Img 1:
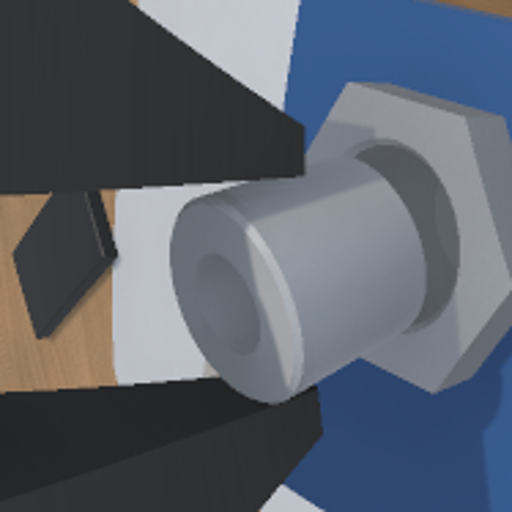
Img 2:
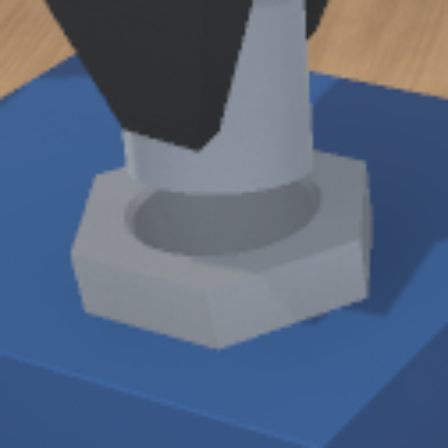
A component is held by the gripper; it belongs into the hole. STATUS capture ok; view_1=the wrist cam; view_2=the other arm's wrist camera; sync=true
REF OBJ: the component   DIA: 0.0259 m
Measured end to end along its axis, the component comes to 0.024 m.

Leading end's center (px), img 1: (355,248)
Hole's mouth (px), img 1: (385,236)
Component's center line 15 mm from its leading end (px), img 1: (278,282)
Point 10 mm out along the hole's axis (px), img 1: (336,245)
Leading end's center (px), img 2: (221,164)
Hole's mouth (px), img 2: (223,206)
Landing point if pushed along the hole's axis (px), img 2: (228,203)
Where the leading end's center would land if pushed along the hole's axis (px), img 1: (383,243)
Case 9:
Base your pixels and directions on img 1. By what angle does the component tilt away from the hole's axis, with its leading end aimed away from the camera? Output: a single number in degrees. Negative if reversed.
-2
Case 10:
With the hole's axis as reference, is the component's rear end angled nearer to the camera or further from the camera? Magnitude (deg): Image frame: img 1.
2 degrees further
